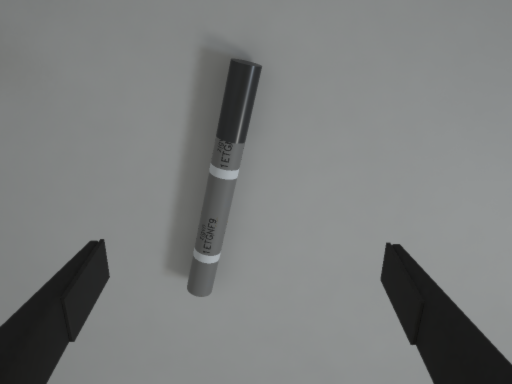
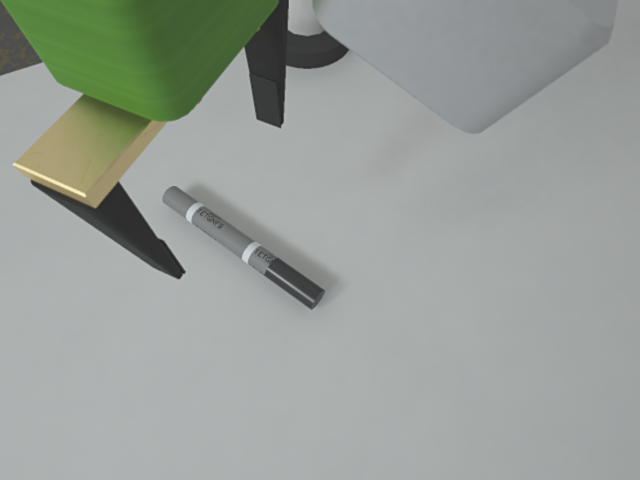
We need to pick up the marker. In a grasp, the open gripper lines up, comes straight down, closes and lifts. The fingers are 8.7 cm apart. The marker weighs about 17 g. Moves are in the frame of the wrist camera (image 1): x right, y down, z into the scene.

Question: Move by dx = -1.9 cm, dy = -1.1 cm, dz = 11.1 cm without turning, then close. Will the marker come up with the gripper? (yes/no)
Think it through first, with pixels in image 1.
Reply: Open fingertips: (143, 209) and (292, 211)
Their height above the table: 0.6 cm
Way in: clear.
The fingers overlap it by 1.0 cm from their tips.
Width at the pads: 1.8 cm
Once gripped, the pads press on it head-on.
Weight: about 17 g
Center of mass: (220, 187), 1.5 cm horizontally from the middle of where it's gripped
The pads can hold that.
Answer: yes
